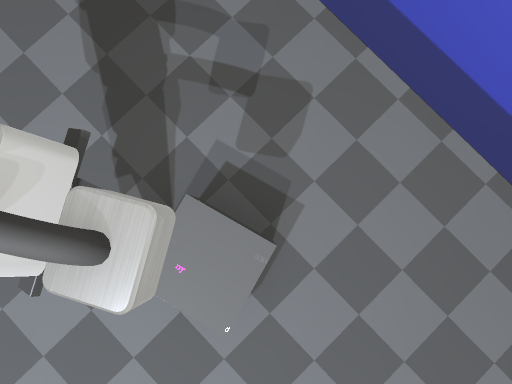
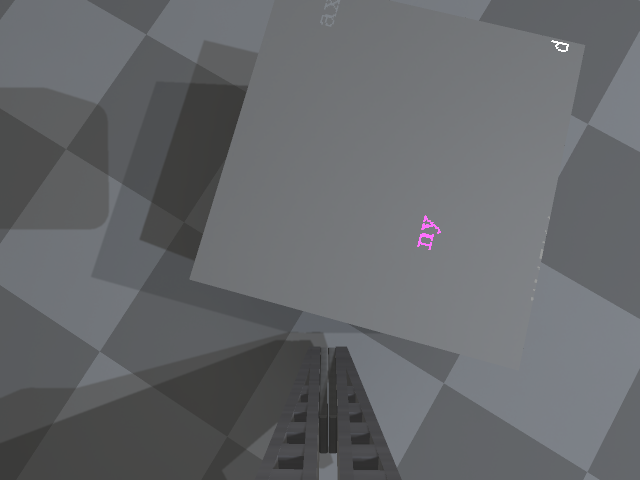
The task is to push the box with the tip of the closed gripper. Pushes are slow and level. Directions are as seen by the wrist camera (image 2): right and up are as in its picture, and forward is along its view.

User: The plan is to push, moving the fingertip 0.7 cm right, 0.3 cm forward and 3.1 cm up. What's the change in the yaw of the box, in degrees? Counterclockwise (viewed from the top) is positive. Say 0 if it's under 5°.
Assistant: 0

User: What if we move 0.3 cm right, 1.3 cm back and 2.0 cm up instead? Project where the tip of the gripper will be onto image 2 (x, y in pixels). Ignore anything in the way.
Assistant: (339, 311)

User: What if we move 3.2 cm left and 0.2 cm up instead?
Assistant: (235, 357)

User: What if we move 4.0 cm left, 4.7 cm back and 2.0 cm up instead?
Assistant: (140, 345)

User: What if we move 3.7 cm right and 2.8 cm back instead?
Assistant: (469, 401)
